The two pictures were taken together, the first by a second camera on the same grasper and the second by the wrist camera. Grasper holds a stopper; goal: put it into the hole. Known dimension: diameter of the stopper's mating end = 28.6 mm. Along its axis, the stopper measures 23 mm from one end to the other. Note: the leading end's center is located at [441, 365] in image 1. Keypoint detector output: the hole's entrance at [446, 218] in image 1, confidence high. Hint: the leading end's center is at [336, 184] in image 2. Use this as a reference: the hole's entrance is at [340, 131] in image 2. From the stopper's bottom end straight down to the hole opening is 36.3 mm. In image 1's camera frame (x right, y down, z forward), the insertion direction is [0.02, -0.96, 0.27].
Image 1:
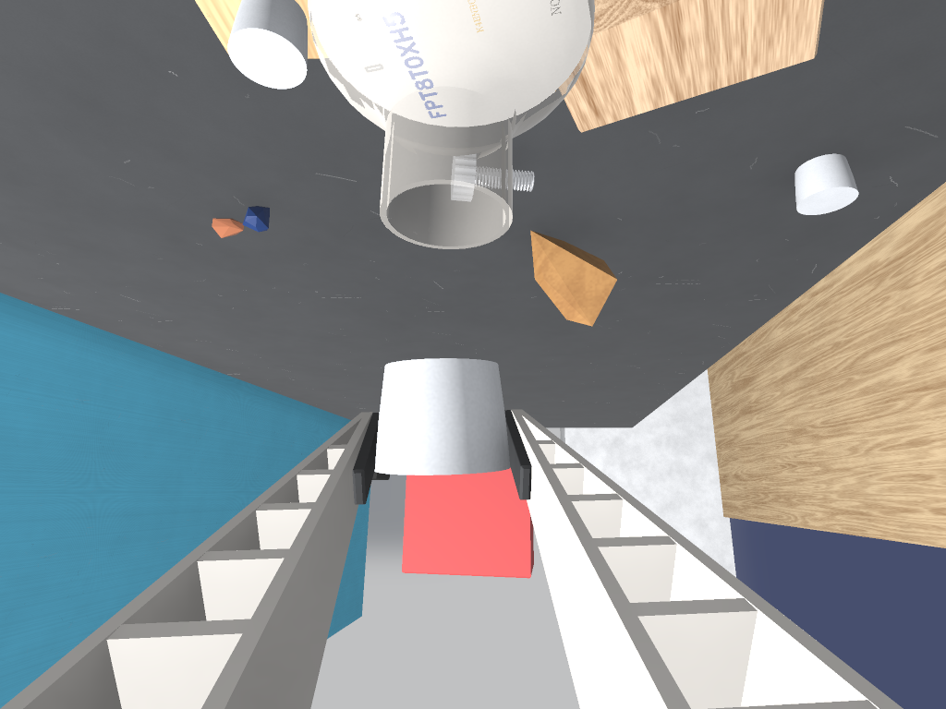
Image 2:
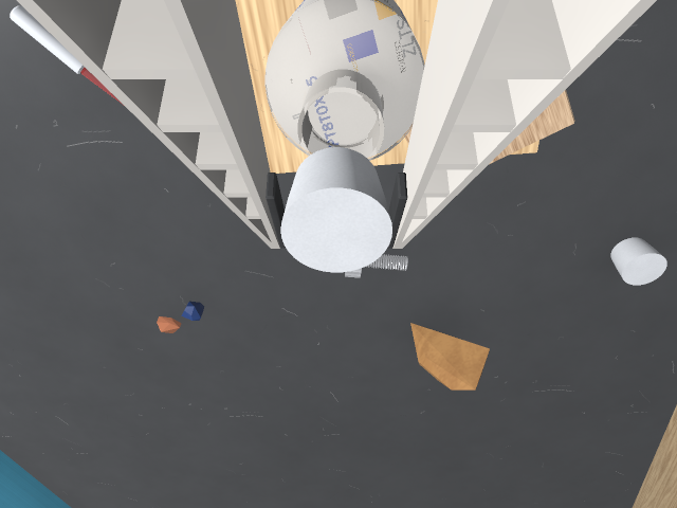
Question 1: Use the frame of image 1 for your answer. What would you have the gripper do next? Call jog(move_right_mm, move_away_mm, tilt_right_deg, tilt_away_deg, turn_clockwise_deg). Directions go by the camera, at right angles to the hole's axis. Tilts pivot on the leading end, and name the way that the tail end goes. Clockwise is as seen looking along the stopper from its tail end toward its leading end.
jog(-0.1, -2.9, -3, -7, 0)
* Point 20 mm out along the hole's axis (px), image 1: [443, 295]
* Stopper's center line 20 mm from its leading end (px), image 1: [442, 453]
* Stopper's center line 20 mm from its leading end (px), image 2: [336, 226]
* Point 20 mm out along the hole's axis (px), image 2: [338, 154]
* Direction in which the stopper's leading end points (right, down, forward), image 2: [0.00, -0.70, 0.72]
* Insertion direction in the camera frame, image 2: [0.04, -0.60, 0.80]
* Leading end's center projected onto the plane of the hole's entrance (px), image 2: [340, 139]
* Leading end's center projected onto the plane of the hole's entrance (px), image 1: [446, 224]

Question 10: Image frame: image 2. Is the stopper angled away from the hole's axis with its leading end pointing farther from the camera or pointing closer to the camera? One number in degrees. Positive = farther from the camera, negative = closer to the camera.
-7
